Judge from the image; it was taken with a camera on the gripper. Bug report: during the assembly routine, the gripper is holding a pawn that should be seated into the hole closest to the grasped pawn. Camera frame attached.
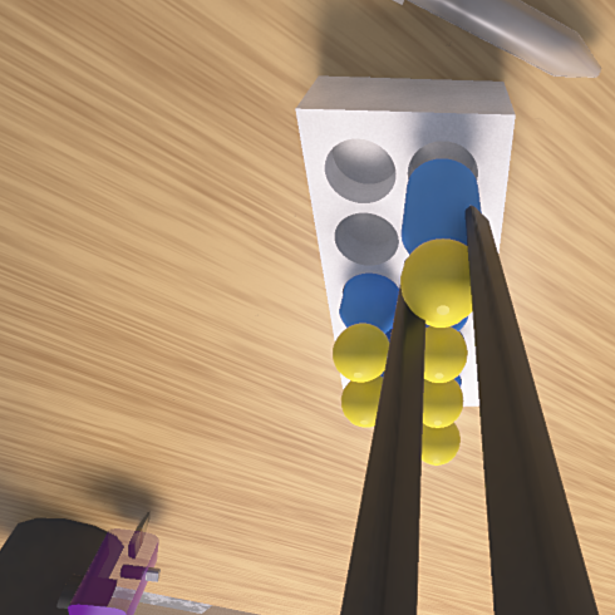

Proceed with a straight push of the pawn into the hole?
Yes. It's lined up and straight, so guide it straight in.
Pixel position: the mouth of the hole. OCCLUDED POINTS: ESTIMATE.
[442, 174]
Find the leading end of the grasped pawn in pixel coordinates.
[442, 191]
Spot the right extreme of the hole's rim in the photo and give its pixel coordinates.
[478, 174]
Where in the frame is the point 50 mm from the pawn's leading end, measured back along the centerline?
[443, 307]
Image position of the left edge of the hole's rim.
[407, 174]
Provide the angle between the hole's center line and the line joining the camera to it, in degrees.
27.0 deg
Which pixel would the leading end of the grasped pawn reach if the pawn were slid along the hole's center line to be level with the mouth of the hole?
[442, 174]
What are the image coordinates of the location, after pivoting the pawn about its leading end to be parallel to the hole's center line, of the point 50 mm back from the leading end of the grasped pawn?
[443, 307]
